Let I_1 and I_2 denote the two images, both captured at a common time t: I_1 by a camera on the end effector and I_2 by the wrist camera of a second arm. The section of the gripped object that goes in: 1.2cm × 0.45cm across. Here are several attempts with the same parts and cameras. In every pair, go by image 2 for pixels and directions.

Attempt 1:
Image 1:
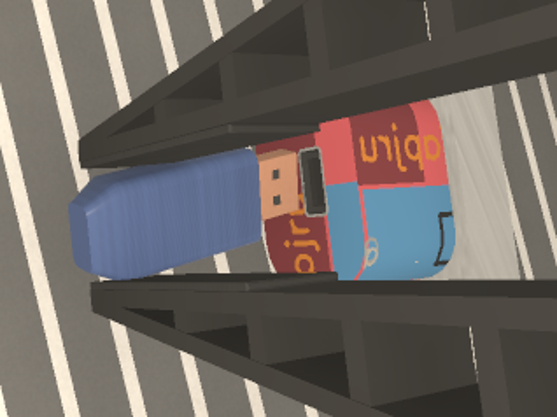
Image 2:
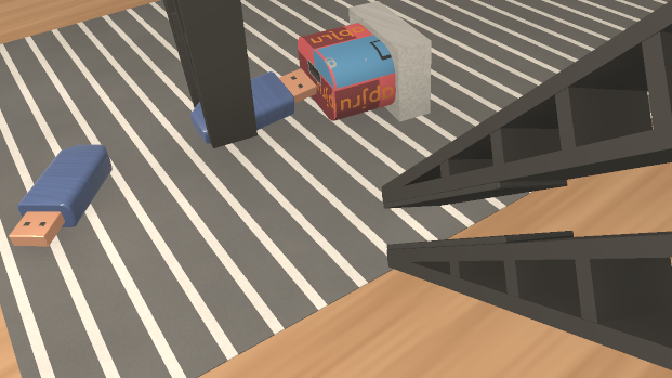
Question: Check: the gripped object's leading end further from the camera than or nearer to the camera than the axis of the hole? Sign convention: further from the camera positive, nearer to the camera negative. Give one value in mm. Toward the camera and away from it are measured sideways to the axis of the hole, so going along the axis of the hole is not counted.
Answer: 3
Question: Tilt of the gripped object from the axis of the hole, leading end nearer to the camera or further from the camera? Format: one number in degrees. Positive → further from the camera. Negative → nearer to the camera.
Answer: 7
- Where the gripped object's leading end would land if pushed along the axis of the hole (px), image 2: (314, 79)
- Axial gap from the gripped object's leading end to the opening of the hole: 2 mm

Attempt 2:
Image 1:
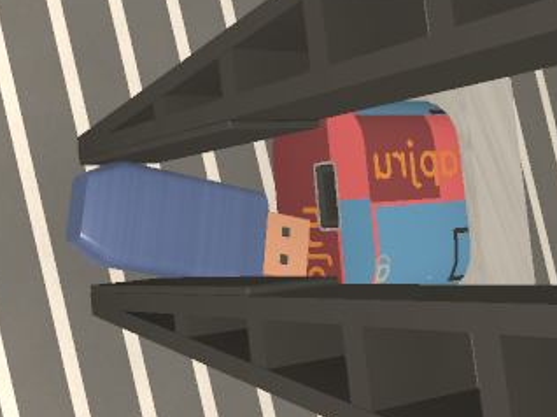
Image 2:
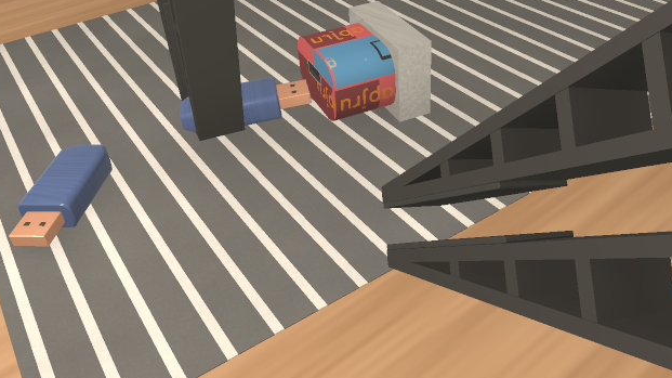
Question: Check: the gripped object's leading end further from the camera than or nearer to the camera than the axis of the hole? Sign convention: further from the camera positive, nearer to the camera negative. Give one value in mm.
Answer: -8
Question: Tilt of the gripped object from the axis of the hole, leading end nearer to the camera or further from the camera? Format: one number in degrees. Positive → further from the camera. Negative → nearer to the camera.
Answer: -13
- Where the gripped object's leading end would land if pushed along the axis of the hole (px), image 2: (324, 86)
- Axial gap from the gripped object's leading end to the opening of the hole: 7 mm

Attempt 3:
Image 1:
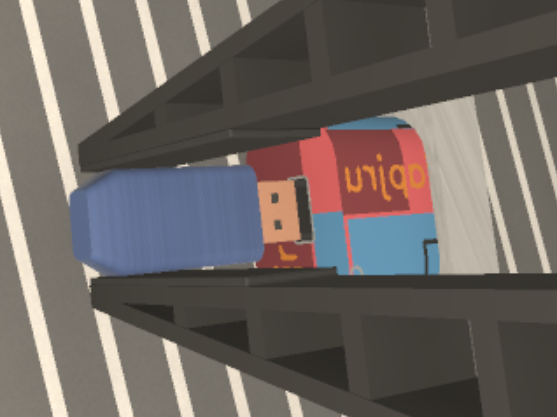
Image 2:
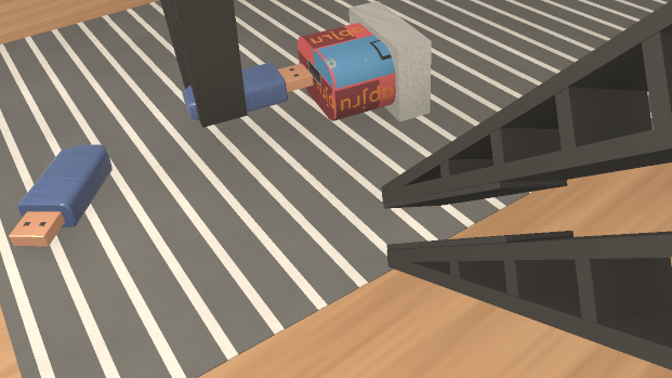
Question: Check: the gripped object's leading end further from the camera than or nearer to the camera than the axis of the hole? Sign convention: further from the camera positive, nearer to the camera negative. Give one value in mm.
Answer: 0
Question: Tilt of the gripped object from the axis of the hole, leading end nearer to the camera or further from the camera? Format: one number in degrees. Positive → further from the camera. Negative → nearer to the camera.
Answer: 0
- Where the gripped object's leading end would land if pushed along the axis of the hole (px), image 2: (314, 72)
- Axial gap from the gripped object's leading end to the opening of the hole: 3 mm

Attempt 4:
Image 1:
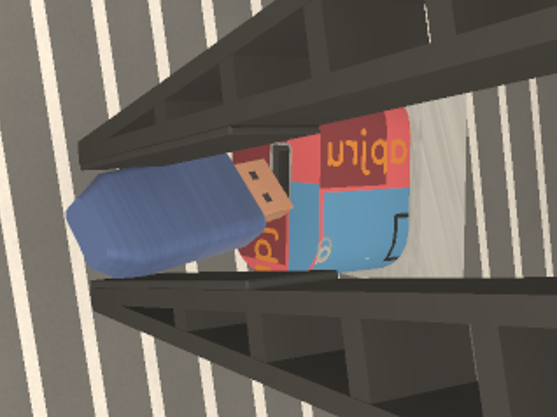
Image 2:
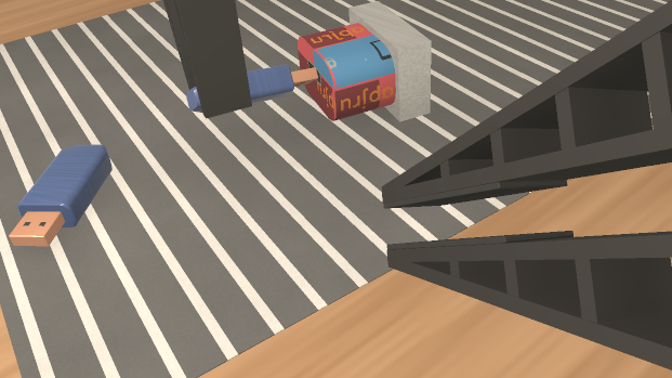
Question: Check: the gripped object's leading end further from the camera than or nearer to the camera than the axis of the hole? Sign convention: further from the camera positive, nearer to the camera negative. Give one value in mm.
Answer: -2
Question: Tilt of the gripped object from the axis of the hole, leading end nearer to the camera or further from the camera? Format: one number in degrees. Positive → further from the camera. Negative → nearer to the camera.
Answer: 9
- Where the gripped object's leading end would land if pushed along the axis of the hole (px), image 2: (316, 74)
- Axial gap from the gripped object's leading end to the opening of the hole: 2 mm

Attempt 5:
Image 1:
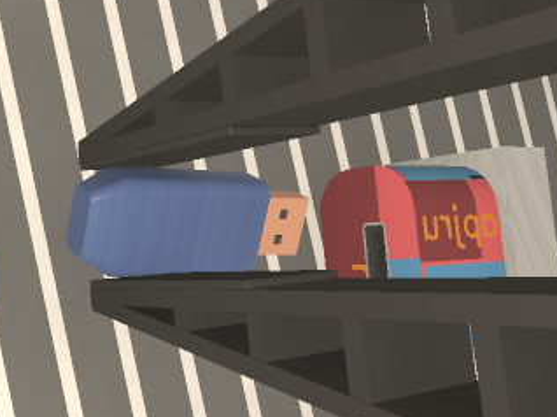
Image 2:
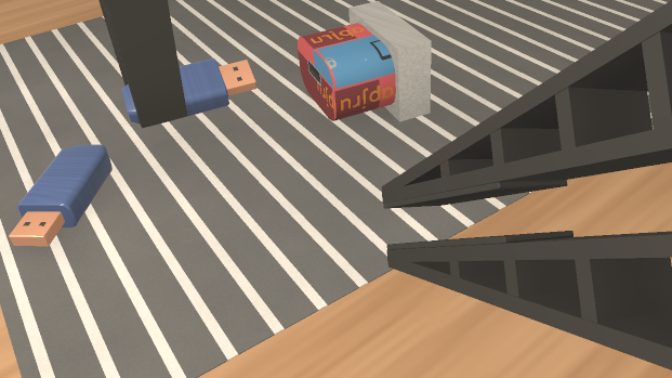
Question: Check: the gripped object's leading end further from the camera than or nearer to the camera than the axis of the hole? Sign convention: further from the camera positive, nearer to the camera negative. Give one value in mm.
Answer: 5
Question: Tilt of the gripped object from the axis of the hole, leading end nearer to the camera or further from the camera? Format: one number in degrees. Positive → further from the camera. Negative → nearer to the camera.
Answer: -2
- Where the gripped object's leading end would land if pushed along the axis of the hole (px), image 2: (307, 59)
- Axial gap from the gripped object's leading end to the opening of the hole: 24 mm
